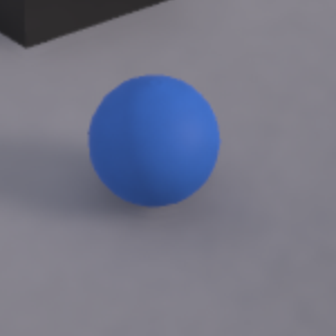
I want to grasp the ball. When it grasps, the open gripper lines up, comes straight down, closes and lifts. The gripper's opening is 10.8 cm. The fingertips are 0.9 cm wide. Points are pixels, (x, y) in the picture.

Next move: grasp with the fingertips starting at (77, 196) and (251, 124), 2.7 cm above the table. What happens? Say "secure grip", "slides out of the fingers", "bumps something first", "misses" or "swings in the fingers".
secure grip
